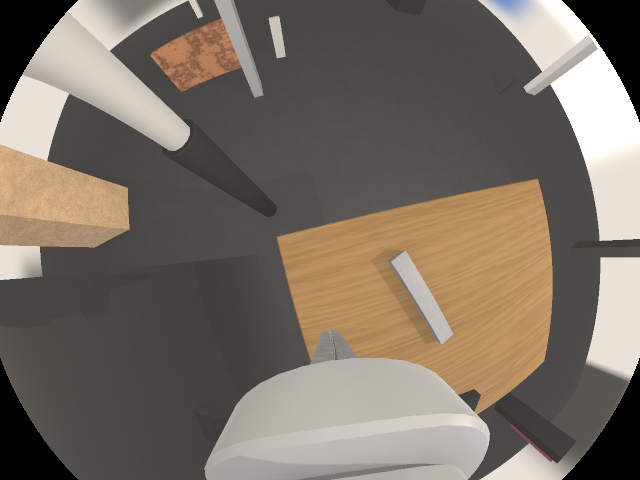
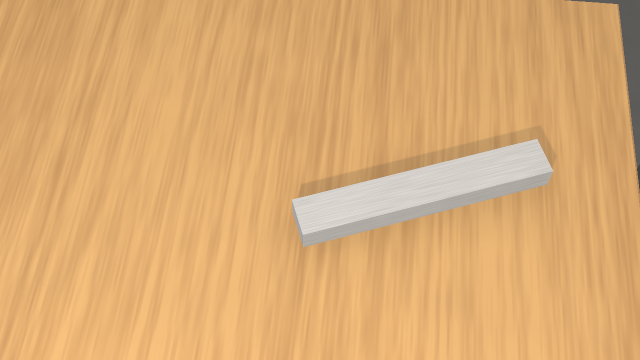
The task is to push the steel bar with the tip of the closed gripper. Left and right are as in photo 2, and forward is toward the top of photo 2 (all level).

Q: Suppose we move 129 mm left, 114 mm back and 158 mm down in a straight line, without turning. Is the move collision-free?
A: Yes
